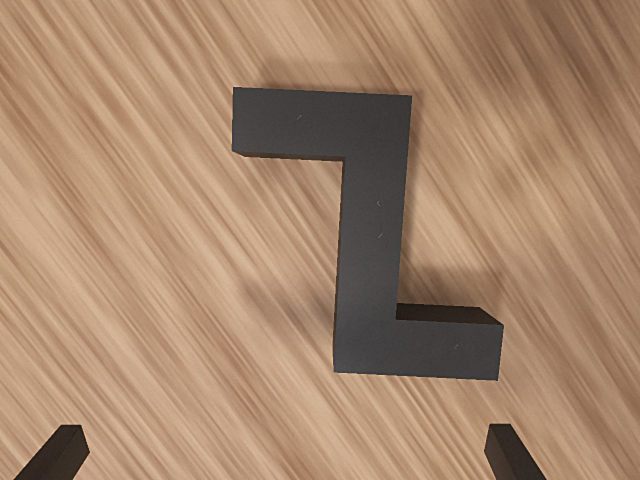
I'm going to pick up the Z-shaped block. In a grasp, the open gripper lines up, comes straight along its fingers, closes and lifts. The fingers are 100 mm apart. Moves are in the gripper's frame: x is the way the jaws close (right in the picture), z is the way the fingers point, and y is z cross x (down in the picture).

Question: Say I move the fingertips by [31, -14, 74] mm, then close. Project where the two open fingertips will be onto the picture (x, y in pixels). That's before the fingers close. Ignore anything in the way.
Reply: [252, 260] and [495, 258]

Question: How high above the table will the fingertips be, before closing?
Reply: 18 mm

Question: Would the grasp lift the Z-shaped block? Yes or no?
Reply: Yes
